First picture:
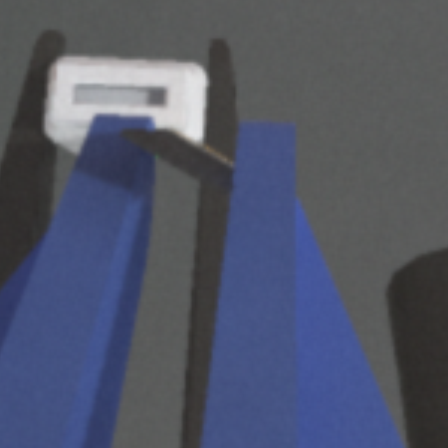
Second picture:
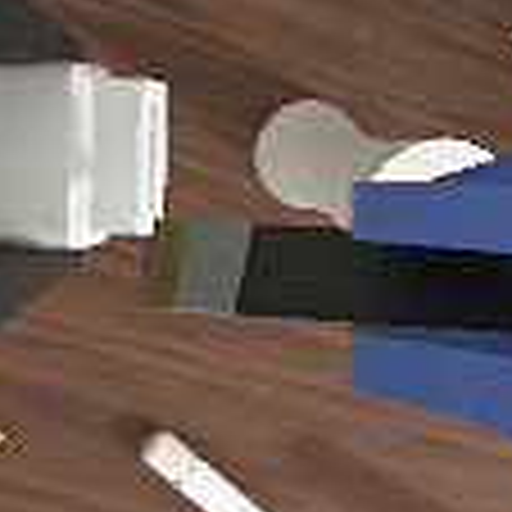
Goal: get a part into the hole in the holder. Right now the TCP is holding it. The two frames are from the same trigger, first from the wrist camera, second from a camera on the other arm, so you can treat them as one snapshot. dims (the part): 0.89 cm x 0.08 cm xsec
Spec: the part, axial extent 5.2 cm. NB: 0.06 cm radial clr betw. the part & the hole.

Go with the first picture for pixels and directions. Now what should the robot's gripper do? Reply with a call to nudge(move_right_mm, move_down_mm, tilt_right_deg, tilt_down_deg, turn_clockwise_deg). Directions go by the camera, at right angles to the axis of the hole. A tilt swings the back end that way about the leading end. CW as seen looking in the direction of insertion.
nudge(-9.7, -6.3, 0, -6, -27)
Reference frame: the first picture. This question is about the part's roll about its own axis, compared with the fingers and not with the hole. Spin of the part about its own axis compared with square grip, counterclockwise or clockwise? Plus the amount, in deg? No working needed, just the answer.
27° clockwise
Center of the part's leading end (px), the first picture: [206, 151]
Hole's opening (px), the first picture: [119, 94]
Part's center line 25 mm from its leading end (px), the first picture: [194, 155]
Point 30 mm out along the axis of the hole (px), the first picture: [83, 50]
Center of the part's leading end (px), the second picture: [145, 263]
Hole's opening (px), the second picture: [154, 156]
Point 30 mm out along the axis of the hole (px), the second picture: [460, 163]
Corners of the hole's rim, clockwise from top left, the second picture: [152, 104], [159, 105], [157, 208], [149, 209]
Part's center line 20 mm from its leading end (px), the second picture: [348, 274]
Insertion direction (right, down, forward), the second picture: [-0.98, -0.02, 0.18]
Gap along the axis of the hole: 1.4 mm
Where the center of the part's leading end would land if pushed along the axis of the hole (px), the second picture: [130, 262]
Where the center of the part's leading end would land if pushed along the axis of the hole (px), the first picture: [206, 152]
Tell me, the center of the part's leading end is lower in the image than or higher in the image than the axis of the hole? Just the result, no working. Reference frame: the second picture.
Lower
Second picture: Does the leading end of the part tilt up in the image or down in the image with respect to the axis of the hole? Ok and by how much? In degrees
1° up
